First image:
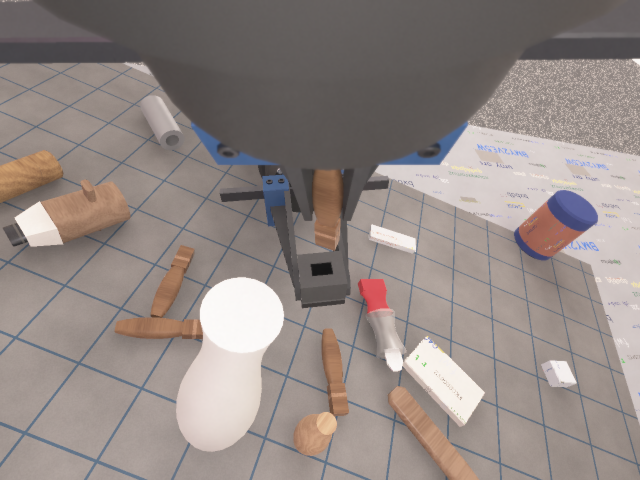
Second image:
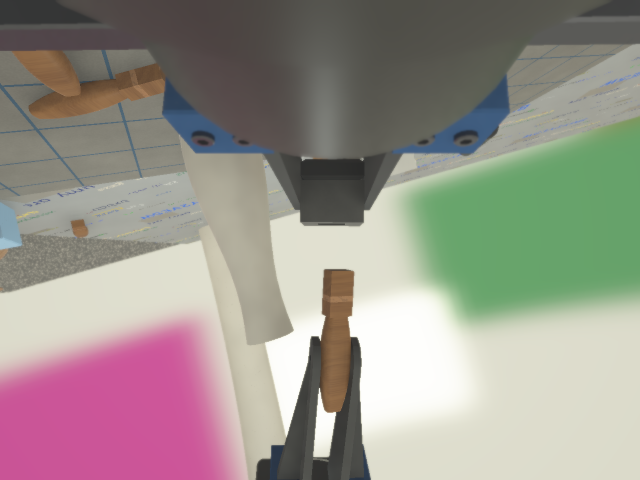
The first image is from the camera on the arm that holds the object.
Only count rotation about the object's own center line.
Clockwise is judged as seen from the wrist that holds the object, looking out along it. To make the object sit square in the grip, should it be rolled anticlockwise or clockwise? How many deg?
20.8° anticlockwise
